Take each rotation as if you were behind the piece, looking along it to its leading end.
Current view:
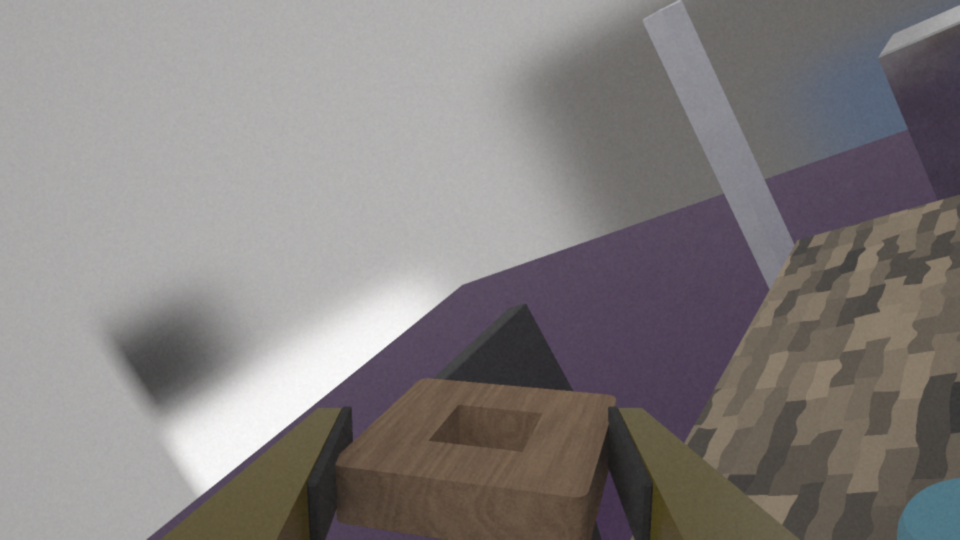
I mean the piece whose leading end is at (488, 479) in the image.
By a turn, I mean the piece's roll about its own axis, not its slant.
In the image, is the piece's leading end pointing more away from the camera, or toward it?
away
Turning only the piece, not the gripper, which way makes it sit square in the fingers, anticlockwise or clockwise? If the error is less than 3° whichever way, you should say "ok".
anticlockwise
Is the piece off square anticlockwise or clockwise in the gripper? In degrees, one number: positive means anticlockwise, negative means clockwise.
-17
